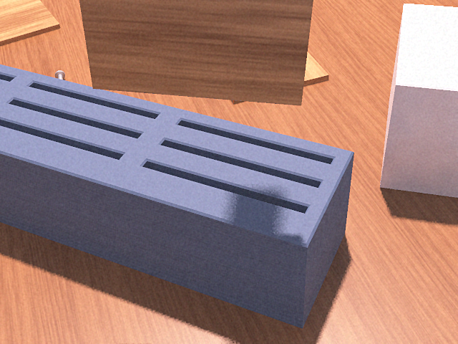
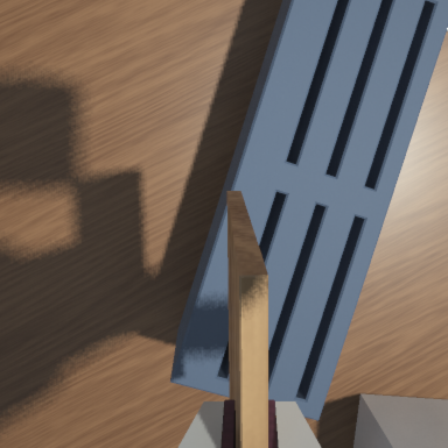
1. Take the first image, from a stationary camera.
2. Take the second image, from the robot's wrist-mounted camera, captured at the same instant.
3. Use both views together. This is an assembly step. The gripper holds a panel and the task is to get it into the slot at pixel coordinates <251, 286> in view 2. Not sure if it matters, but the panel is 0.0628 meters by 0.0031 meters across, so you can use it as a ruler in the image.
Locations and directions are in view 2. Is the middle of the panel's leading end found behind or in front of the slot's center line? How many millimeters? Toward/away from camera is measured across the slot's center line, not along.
6 mm in front
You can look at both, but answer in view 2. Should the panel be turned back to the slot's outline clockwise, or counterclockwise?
clockwise
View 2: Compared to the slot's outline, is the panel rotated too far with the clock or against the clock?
against
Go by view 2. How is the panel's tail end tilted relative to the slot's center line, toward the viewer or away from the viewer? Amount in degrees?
3° away
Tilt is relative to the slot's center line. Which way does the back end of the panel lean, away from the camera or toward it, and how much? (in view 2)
Away from the camera, 3 degrees.
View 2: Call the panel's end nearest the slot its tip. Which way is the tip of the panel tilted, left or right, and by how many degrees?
Right, 2 degrees
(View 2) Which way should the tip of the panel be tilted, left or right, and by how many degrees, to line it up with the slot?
Left, 2 degrees
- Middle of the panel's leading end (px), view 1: [196, 94]
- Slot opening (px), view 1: [221, 184]
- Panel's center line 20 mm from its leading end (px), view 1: [195, 36]
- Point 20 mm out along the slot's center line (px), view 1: [218, 140]
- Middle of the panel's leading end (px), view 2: [235, 325]
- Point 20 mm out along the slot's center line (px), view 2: [258, 308]
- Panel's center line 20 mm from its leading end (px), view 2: [239, 372]
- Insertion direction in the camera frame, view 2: [-0.09, -0.06, 0.99]
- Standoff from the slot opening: 43 mm
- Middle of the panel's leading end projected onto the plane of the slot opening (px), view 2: [227, 273]
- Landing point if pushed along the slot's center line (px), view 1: [205, 199]
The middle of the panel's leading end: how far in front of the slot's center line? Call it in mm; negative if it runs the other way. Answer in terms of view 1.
7
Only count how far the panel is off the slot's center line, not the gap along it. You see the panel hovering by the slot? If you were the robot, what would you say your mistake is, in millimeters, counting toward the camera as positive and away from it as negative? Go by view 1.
+7 mm
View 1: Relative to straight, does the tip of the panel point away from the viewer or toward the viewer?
away
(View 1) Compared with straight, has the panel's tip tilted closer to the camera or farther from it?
Farther from the camera.
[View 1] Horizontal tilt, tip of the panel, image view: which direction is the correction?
Right
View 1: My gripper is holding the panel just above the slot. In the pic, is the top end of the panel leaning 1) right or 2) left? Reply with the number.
1
